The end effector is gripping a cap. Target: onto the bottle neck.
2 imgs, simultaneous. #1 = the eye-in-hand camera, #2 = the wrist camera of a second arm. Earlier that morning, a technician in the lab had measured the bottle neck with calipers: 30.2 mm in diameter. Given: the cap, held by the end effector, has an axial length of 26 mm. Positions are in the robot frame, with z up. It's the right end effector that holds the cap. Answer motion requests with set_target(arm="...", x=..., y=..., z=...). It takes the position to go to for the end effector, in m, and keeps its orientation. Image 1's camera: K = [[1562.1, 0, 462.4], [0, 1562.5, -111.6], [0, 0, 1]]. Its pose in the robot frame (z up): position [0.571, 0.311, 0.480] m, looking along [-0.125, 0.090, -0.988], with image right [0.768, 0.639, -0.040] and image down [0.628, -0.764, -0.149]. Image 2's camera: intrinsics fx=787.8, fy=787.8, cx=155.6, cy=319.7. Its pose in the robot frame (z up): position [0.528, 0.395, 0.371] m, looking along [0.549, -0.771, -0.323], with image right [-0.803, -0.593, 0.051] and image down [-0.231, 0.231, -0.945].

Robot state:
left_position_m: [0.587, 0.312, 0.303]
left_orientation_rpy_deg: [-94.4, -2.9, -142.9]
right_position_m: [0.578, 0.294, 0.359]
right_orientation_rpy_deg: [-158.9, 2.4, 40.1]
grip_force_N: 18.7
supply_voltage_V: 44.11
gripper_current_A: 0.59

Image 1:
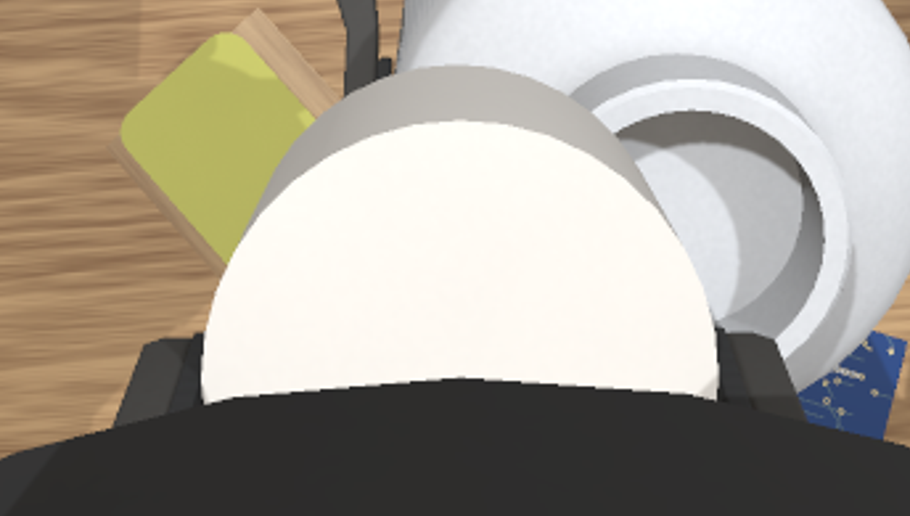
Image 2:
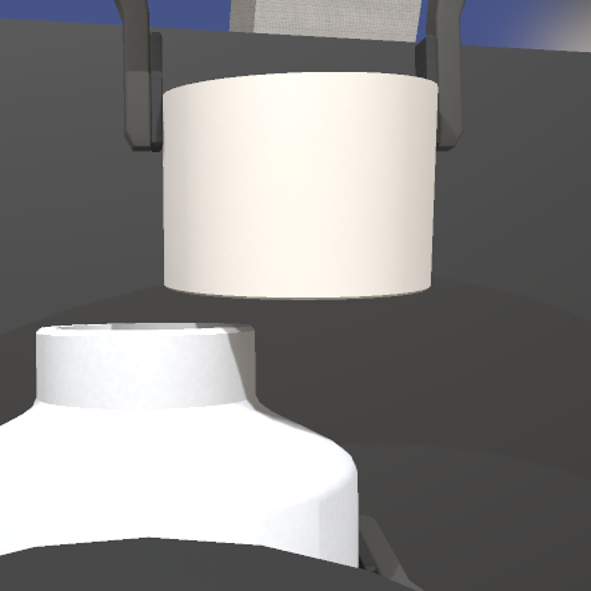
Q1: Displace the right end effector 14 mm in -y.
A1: set_target(arm="right", x=0.578, y=0.280, z=0.359)

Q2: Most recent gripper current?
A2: 0.59 A

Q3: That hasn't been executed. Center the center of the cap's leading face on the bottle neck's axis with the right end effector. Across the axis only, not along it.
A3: set_target(arm="right", x=0.594, y=0.308, z=0.358)
